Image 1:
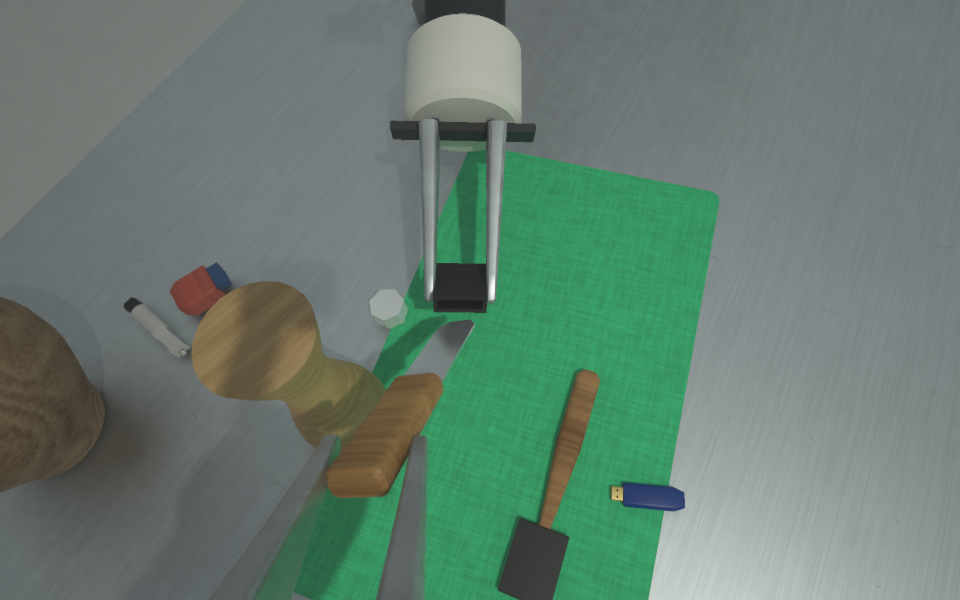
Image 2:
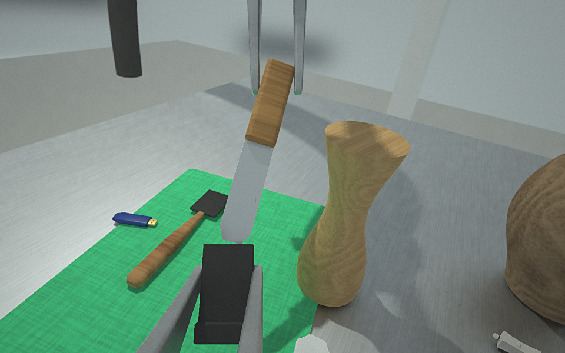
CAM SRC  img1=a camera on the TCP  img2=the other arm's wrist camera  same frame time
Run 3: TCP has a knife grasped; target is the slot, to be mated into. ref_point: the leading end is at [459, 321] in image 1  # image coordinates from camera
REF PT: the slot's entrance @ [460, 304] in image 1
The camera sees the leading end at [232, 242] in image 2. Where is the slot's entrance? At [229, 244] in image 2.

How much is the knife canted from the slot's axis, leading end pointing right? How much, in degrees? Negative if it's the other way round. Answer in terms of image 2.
-13

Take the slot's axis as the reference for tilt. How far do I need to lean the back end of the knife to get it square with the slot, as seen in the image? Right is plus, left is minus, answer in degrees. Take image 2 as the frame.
-13°

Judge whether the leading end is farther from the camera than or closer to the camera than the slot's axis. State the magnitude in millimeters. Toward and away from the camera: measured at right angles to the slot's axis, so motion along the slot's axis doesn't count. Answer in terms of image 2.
Farther, 9.3 mm

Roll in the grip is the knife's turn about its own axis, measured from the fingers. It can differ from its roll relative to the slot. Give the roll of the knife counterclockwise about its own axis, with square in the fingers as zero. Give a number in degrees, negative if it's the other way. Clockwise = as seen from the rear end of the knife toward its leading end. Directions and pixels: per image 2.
14

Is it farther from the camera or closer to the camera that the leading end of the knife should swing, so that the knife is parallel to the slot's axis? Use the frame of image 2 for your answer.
Closer

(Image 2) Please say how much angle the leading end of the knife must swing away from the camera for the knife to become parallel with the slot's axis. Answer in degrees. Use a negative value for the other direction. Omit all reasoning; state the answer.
-3

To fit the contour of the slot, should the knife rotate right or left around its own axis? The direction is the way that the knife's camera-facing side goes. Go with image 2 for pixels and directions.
Left

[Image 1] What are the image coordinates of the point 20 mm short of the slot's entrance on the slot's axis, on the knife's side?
[459, 318]

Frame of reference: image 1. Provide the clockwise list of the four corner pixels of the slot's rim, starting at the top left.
[437, 299], [482, 300], [482, 308], [437, 308]

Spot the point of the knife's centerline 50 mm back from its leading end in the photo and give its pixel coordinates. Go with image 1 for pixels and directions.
[433, 362]

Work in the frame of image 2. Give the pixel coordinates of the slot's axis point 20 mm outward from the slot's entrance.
[230, 213]

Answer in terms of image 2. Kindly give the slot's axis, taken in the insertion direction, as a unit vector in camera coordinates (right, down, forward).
[0.00, 0.96, -0.28]

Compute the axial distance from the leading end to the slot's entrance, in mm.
2.3 mm

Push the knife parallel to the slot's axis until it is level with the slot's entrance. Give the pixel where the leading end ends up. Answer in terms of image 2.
[231, 245]

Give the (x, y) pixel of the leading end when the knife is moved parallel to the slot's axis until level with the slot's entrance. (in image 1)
[459, 319]
